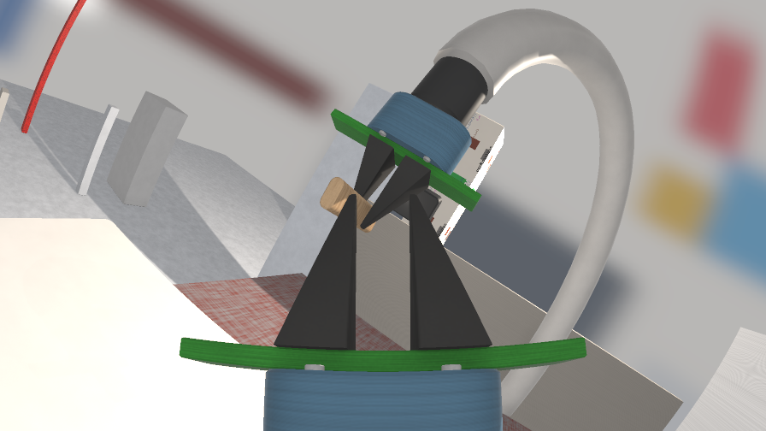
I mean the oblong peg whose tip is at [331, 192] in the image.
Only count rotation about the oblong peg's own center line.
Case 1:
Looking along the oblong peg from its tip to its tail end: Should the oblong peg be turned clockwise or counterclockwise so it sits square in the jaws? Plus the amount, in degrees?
Clockwise, 6 degrees
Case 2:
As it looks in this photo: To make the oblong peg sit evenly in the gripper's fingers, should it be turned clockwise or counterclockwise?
Clockwise
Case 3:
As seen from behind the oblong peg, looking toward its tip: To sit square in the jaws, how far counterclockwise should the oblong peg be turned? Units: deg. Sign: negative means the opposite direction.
6
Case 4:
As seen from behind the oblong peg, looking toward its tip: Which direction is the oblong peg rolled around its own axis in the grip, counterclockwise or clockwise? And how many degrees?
Clockwise, 6 degrees
